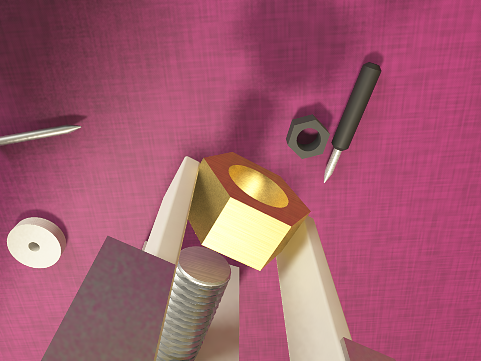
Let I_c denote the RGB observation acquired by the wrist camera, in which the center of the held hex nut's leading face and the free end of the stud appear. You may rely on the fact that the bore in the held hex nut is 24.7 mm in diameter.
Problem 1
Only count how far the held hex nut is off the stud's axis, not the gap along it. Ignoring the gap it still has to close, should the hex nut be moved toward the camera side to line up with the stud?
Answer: No
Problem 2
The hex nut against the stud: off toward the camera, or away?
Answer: toward the camera
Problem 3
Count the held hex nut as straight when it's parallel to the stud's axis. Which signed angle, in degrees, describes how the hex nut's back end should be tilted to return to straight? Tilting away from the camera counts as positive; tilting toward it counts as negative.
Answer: -2°
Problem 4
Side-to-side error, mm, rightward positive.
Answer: 4.8 mm
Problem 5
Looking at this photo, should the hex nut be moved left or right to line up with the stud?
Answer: It should be moved left.
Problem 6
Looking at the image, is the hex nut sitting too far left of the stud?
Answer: No
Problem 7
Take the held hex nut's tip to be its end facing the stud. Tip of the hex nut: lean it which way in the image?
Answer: Right
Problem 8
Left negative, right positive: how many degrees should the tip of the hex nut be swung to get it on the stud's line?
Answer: 9°
